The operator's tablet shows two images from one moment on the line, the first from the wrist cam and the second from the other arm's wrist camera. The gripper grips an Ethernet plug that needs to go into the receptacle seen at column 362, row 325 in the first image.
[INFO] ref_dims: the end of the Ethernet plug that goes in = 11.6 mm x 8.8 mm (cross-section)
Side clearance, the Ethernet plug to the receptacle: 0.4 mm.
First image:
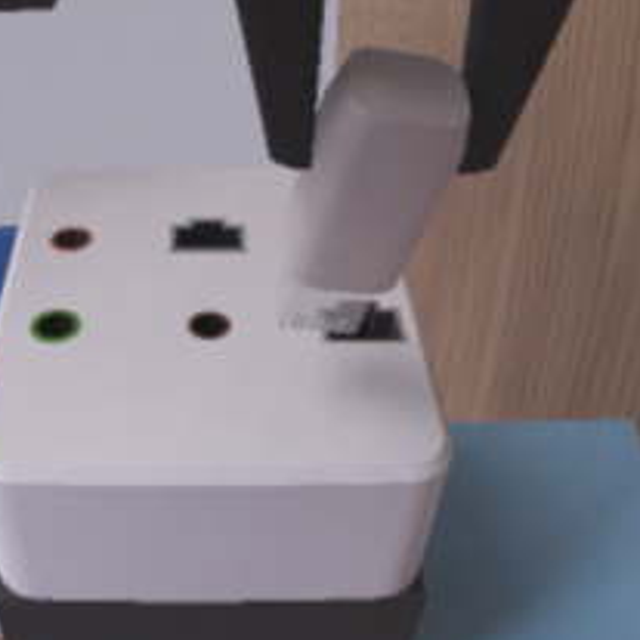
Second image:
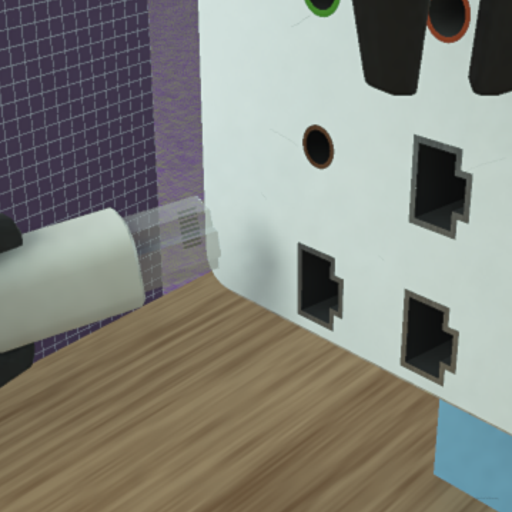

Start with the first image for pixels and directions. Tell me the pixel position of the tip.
x=314, y=312
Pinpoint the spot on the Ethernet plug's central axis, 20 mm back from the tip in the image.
x=349, y=230
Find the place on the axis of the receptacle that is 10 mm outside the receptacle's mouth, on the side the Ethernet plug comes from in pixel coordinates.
x=368, y=278
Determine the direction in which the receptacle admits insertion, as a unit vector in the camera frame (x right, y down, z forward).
[0.00, 0.74, 0.67]
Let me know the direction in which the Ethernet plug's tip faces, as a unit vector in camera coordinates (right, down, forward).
[-0.13, 0.51, 0.85]
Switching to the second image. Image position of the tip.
x=208, y=231
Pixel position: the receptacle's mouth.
x=315, y=286
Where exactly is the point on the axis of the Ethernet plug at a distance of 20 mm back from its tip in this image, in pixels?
x=101, y=265
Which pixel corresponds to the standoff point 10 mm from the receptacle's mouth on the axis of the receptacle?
x=274, y=303
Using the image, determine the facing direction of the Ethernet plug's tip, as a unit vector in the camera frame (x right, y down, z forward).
[0.91, -0.31, 0.27]
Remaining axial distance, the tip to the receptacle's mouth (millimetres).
13.7 mm
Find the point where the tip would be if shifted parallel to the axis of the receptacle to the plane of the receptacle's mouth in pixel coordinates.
x=266, y=211
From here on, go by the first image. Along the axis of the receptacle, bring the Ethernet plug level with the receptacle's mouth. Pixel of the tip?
x=307, y=379
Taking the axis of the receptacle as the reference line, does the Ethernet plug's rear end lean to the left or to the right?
Right
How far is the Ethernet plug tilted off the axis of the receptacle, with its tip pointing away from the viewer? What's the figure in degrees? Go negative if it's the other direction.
+15.3
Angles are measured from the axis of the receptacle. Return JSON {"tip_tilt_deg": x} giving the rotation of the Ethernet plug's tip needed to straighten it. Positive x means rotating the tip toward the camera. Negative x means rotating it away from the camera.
{"tip_tilt_deg": 15.3}
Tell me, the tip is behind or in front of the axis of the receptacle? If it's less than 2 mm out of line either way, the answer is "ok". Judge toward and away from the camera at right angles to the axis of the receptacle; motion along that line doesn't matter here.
In front
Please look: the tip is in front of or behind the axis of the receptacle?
In front
